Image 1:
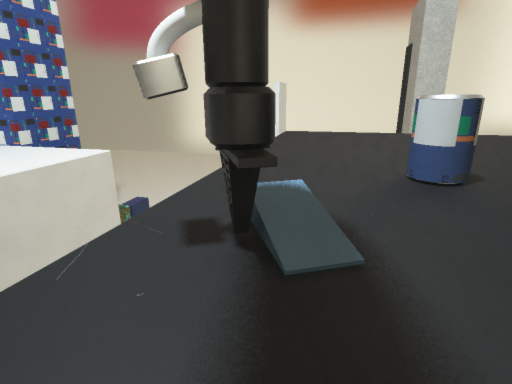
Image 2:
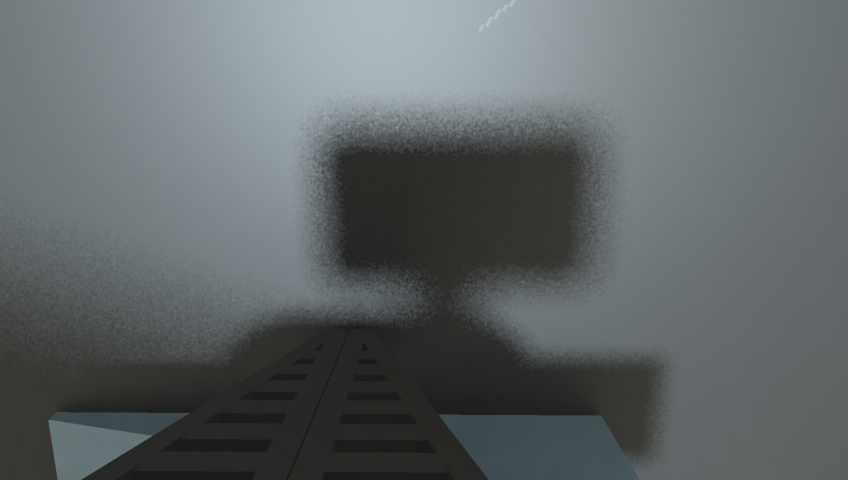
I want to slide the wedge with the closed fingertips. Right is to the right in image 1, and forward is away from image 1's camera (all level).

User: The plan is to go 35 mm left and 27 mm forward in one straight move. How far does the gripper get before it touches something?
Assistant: All the way
